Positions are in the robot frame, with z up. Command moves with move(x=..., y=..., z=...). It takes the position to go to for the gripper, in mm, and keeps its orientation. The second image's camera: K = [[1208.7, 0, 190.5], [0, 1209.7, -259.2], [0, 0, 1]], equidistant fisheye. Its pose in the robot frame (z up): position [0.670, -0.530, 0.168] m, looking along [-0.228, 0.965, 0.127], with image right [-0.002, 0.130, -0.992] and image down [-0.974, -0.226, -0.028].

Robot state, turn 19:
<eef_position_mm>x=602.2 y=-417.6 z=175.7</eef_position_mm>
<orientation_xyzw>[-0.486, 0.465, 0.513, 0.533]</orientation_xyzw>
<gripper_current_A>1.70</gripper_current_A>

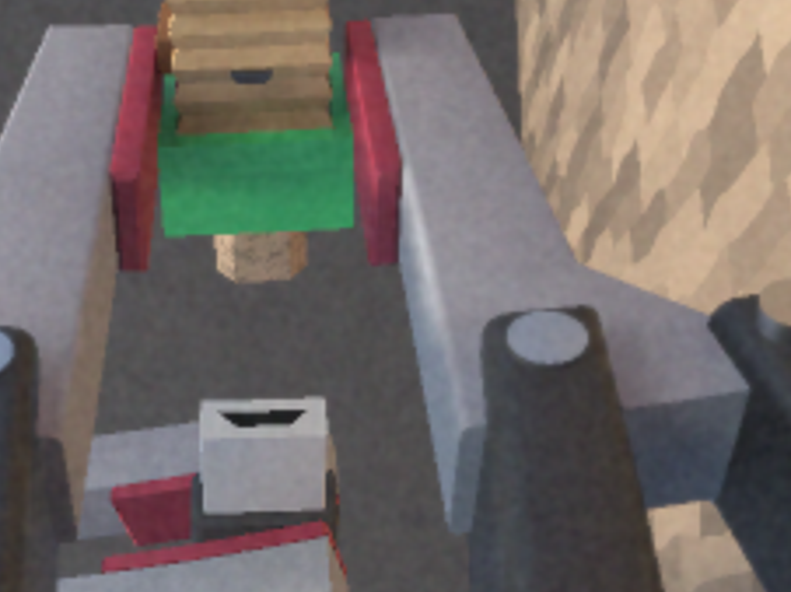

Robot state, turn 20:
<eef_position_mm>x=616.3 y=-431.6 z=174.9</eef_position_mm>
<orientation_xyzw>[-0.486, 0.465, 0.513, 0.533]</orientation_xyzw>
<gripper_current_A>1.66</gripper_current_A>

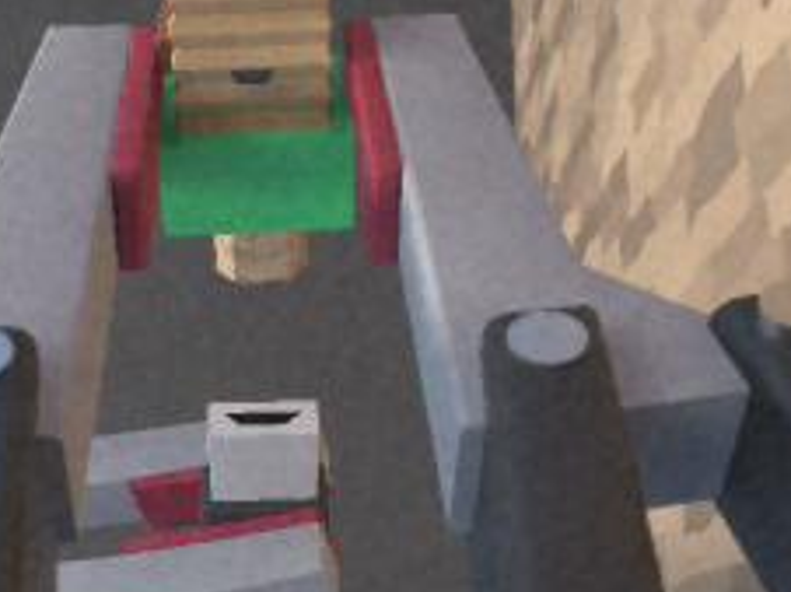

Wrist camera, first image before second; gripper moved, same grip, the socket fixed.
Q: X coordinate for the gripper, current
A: 616.3 mm
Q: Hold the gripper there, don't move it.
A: move(x=616.3, y=-431.6, z=174.9)
